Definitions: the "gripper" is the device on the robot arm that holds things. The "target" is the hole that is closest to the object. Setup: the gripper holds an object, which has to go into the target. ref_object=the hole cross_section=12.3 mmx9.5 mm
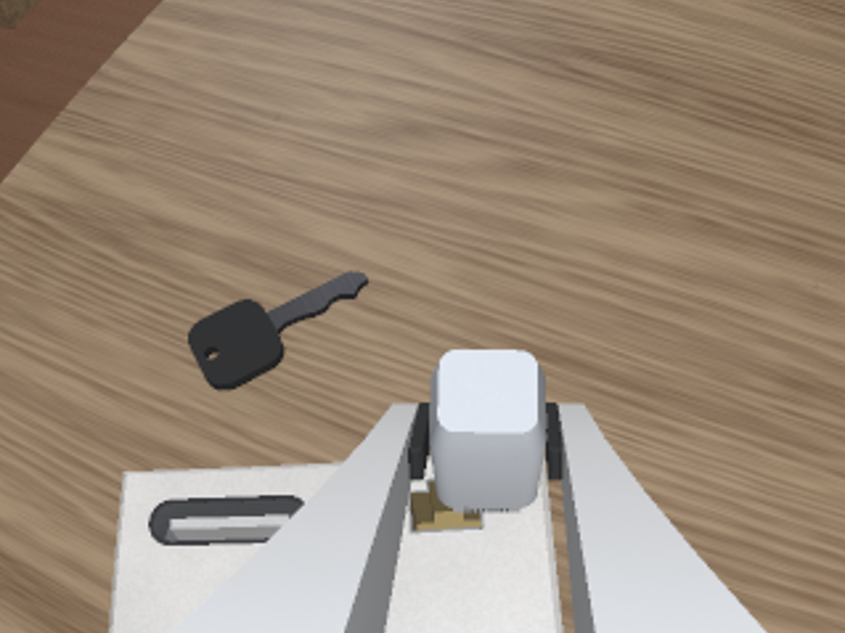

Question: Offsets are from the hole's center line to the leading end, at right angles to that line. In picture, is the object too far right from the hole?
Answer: Yes
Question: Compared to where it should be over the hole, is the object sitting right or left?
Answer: right
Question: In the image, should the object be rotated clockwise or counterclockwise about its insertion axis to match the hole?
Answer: counterclockwise
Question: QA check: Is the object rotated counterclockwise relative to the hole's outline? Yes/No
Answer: No
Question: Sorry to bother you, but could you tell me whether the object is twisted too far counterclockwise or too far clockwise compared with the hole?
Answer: Clockwise
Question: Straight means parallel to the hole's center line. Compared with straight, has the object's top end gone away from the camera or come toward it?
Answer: Toward
